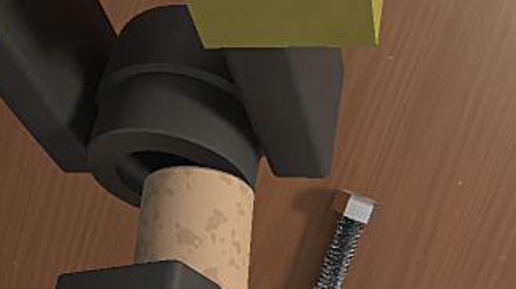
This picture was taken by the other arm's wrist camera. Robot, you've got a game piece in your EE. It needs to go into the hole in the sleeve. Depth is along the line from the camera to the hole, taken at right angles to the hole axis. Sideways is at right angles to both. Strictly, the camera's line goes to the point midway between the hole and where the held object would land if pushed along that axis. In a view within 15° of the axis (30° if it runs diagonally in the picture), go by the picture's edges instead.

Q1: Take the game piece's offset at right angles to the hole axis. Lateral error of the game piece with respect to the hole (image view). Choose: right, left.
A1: Right
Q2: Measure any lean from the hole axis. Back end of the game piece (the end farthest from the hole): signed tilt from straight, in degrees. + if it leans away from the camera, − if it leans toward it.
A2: 5°
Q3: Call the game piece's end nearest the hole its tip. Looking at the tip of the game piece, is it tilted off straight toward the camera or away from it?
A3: Toward
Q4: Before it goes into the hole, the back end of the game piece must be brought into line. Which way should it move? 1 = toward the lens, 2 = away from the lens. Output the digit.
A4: 1
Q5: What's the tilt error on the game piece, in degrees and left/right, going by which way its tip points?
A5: 6° left
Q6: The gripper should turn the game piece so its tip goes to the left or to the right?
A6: So the tip goes to the right.
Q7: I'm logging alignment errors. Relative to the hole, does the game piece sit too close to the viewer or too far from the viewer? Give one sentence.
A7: It sits too close to the viewer.
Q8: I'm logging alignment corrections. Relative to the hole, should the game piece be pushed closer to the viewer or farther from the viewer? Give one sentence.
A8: It should be pushed farther from the viewer.
